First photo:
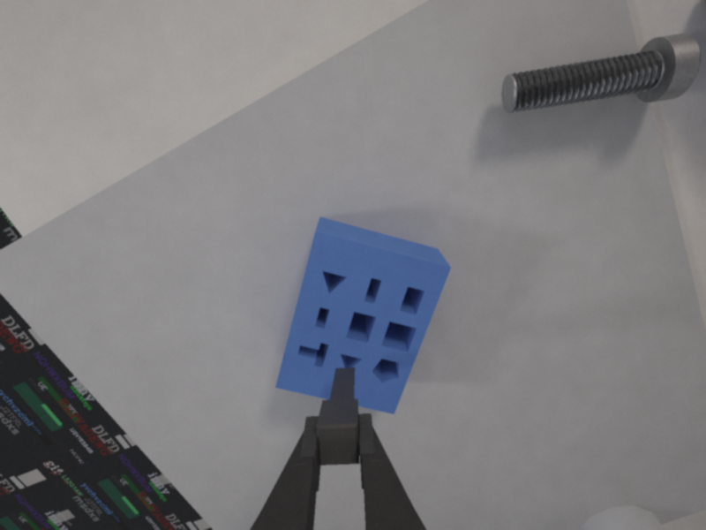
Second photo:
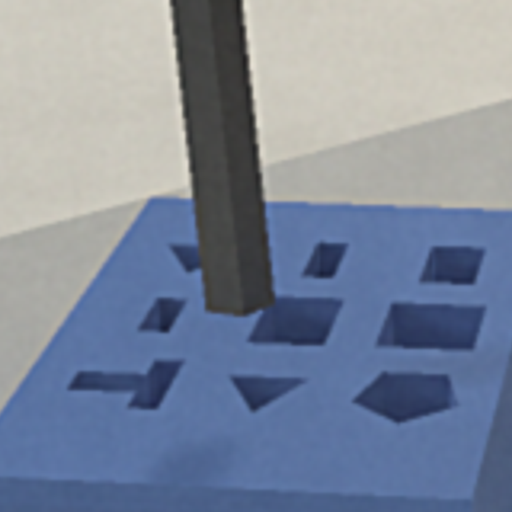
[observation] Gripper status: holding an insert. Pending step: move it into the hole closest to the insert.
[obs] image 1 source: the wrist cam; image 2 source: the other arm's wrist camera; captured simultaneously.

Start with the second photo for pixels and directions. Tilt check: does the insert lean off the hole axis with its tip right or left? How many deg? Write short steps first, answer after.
Tip at [241, 311]
30 mm back along its center line: [220, 123]
If it were straight, that would be at [226, 135]
The difference has a component of 4.4 px left
At about 6.55 px/mm, that's 4.4 / 6.55 = 0.7 mm
Its tail end leans asin(0.7 / 30) = 1° that way, so its tip points right
Answer: 1° right
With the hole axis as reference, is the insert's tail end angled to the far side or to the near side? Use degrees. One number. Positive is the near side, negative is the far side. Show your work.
If it were straight, the insert would be seen about 64° from end-on
It's seen about 81° from end-on
Its tail end leans 81 - 64 = 17° to the far side, so its tip points to the near side
Answer: -17
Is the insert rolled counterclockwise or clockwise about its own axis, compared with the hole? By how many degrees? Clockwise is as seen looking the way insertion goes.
18° counterclockwise
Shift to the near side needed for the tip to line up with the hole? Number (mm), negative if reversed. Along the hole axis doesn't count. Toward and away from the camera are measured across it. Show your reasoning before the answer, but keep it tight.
The second photo: tip at [241, 311], hole at [263, 388]
The first photo: tip at [345, 373], hole at [349, 361]
Let g be the gap along the axis, d the offset away from the second photo's camera, and s the offset to the right in the second photo
s ≈ -2.4 mm
In the second photo it looks 12.6 mm out along the axis: 0.88 g + 0.48 d = 12.6
In the first photo it looks 6.3 mm out along the axis: 0.55 g - 0.83 d = 6.3
Solving: g = 13.6 mm, d = 1.4 mm
Answer: 1.4
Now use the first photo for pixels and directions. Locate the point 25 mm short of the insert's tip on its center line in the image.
[344, 388]
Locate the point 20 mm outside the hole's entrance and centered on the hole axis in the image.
[349, 382]
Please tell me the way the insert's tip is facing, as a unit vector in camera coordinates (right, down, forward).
[0.01, -0.04, 1.00]
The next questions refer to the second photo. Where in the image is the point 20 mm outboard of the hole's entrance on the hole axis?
[254, 277]
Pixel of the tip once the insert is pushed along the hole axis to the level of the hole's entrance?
[248, 385]
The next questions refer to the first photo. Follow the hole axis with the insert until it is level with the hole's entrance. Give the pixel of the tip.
[345, 359]
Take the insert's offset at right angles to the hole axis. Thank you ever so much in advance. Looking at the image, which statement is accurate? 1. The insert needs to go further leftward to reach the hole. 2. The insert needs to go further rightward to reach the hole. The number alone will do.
2
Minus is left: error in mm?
-2.4 mm
